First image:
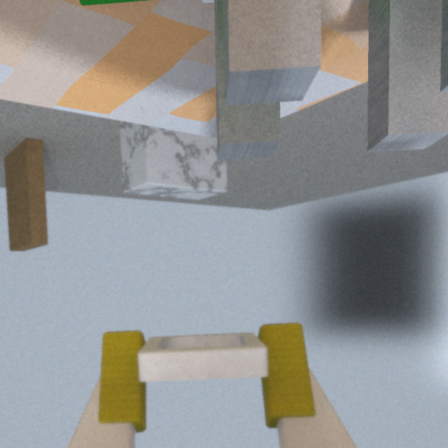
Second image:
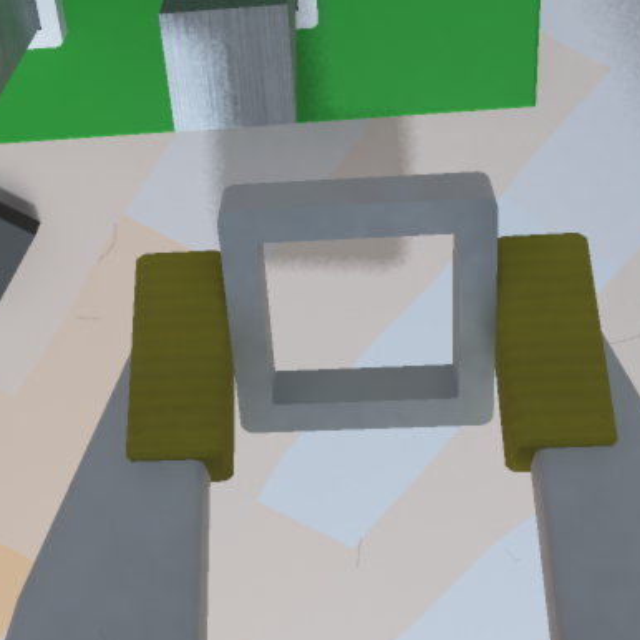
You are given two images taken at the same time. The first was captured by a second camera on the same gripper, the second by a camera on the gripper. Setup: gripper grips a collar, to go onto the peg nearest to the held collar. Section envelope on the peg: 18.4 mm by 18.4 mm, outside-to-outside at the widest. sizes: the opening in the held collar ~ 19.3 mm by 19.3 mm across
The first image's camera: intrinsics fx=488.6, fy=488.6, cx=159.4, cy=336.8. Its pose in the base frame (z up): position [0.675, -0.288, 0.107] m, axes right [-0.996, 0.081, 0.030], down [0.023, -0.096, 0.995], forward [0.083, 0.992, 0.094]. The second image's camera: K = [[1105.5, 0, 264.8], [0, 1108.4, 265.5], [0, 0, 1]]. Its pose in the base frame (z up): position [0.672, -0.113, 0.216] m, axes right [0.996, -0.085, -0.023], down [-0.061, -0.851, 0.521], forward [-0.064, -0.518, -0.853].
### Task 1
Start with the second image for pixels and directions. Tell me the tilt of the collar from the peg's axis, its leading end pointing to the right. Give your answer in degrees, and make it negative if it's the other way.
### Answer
2
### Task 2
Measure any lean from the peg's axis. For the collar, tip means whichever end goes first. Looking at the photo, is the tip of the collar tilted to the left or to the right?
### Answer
To the right.
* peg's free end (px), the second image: (229,70)
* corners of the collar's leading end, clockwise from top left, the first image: (149,336), (253,331), (268,346), (136,352)
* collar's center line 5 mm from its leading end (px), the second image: (361,317)
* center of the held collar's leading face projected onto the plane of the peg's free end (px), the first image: (195,85)
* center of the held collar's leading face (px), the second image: (359,291)
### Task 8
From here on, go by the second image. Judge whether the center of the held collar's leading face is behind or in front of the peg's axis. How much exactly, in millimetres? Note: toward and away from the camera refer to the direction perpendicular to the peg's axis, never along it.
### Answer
2 mm behind
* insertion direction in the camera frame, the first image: [-0.03, -1.00, -0.09]
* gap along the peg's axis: 56 mm
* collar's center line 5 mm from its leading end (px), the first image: (202,362)
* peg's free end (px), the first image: (268,87)
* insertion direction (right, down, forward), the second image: [0.02, -0.52, 0.85]
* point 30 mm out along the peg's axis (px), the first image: (269,224)
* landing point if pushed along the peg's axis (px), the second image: (340,85)
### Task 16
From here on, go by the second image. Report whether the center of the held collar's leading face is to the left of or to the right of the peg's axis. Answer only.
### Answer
right
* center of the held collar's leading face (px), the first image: (201,341)
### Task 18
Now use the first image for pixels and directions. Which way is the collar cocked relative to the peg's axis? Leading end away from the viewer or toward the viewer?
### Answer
toward
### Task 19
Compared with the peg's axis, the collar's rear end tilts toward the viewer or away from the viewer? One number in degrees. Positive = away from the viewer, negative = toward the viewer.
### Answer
2
